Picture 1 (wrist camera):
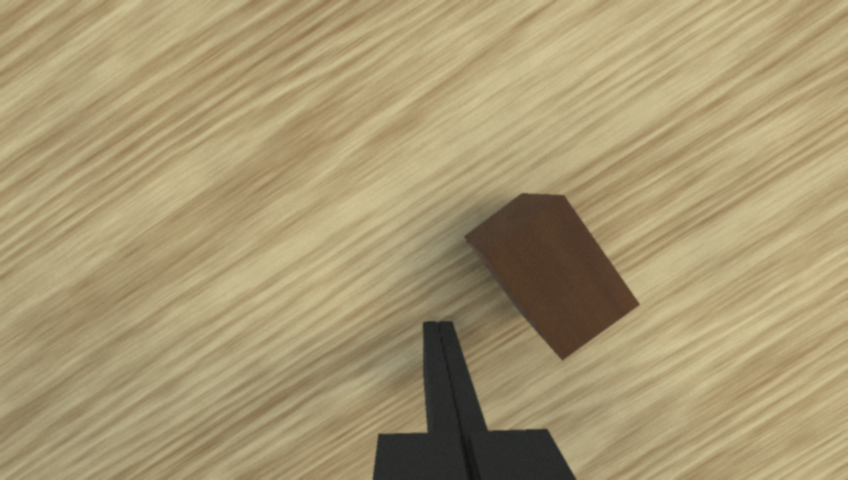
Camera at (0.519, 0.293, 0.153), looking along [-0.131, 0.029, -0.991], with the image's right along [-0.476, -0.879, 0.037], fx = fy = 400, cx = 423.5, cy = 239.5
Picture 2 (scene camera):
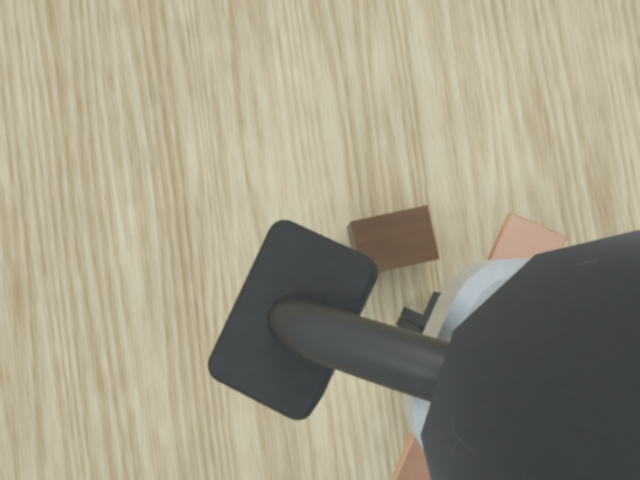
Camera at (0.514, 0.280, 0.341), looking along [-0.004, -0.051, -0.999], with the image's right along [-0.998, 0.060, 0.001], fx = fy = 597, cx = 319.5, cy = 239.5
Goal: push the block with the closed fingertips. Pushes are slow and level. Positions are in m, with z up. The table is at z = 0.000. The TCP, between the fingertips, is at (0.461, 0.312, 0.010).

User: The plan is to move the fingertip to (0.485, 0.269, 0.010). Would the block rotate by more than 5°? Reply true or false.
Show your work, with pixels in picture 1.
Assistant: The push goes from (437, 349) to (512, 240).
In picture 1, it goes mostly up.
The center of mass is at (539, 265). Projected to the push's height, it's at (529, 260).
The push's line passes left of the center of mass.
Pushing up, left of the center of mass, turns it clockwise.
Answer: true
